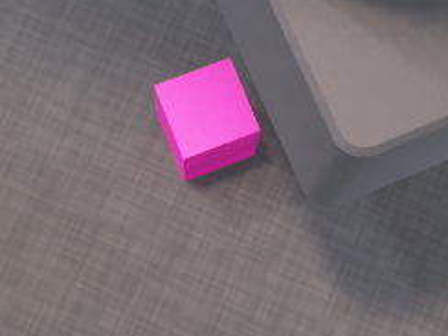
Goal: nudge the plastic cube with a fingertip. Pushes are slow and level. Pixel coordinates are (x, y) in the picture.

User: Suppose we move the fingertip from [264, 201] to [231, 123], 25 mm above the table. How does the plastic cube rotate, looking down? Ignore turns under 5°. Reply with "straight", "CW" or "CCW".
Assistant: CCW
